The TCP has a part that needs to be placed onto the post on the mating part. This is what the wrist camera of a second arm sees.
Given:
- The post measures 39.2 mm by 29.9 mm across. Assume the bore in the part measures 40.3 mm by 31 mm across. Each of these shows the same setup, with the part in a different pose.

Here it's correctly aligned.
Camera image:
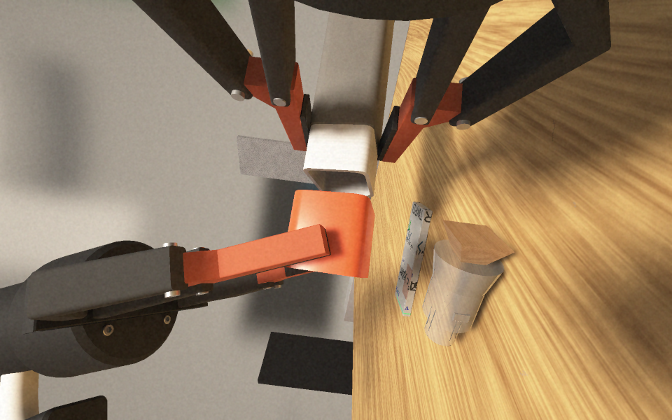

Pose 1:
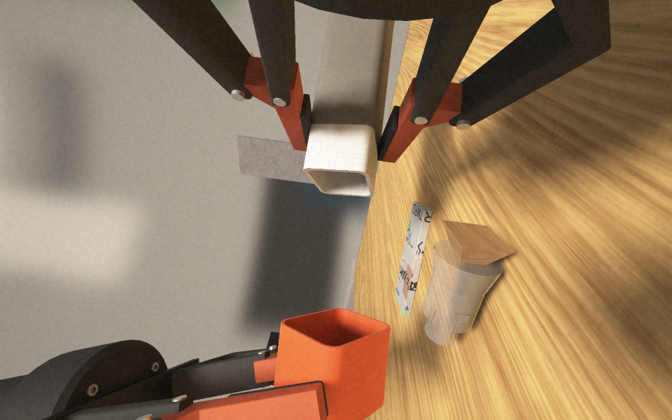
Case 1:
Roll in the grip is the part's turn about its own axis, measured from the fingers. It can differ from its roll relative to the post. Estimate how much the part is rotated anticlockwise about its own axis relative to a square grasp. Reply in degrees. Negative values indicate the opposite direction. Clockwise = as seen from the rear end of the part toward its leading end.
29.4

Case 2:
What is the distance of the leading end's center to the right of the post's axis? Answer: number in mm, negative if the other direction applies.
7

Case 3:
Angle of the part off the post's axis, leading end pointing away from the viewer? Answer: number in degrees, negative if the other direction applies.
-8.8

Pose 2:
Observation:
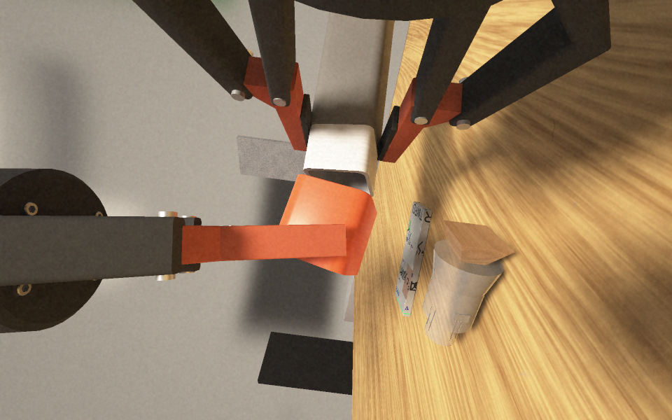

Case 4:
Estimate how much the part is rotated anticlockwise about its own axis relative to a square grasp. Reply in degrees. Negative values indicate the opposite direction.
21.7

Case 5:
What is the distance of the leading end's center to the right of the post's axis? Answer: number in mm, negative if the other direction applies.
1

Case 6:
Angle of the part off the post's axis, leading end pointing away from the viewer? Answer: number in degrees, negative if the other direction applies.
-3.6

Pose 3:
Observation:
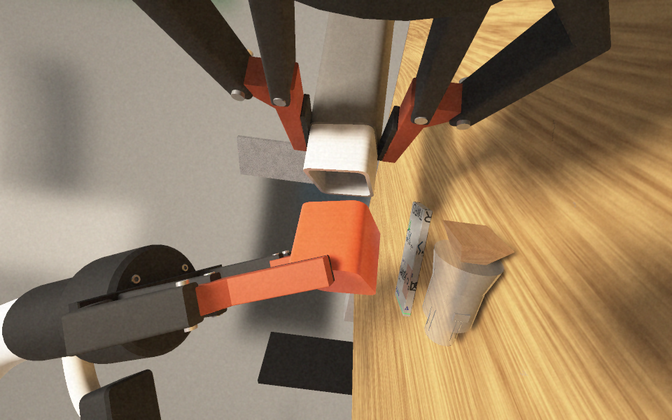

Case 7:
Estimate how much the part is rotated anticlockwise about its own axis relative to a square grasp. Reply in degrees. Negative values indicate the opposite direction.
8.3

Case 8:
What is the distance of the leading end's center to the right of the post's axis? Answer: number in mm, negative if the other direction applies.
4

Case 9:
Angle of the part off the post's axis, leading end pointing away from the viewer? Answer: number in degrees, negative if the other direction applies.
14.8

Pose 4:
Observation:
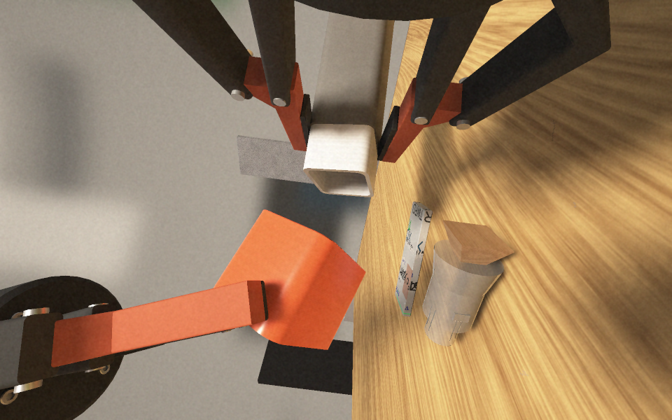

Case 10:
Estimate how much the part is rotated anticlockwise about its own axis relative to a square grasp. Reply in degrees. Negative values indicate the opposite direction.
14.5

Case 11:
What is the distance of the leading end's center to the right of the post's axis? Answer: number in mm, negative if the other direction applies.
-7

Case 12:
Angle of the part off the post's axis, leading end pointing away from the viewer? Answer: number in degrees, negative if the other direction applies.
3.1

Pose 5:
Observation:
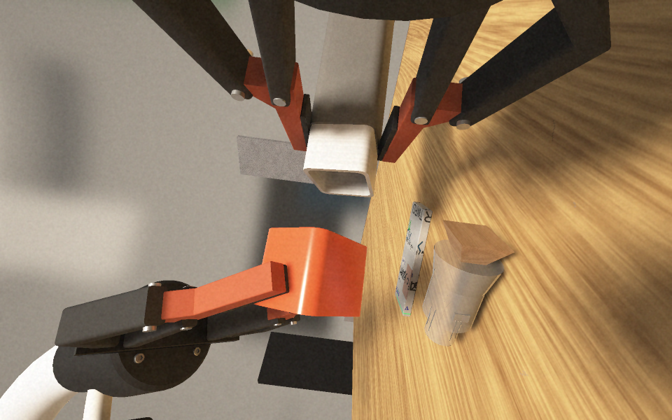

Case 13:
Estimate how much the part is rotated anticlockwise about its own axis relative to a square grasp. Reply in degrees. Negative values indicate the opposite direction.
3.1

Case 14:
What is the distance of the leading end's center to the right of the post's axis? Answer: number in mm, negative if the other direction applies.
-6

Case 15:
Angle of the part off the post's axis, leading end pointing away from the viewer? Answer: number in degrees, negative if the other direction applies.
3.9

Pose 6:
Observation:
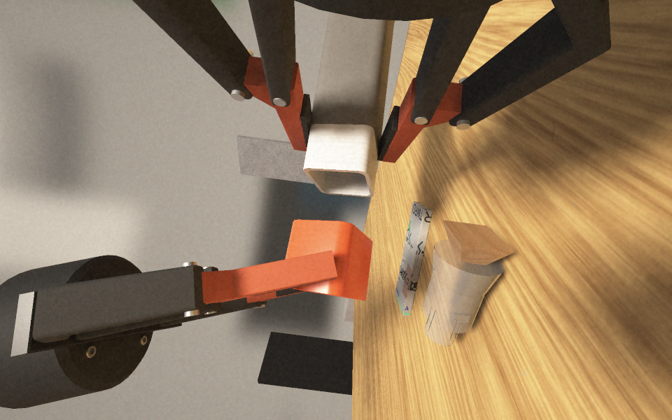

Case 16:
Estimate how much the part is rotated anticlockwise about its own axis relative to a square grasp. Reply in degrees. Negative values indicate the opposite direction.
23.4

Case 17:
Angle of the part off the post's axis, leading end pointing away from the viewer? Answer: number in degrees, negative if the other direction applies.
5.4

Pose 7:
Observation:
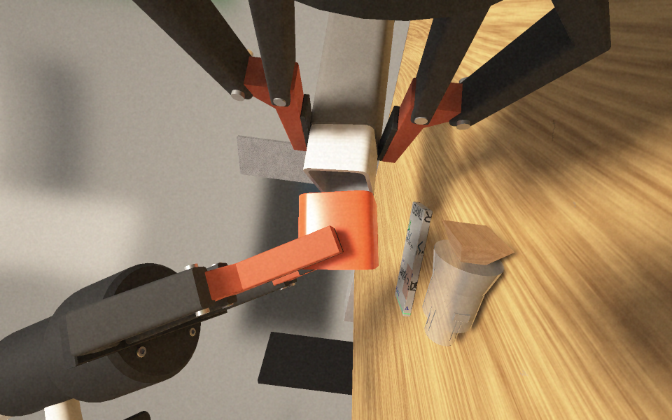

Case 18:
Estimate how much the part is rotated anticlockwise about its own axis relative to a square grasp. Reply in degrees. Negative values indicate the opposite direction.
0.0

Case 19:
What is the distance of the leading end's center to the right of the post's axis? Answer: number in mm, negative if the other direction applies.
1

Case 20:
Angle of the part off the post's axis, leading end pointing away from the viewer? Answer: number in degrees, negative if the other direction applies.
-3.2
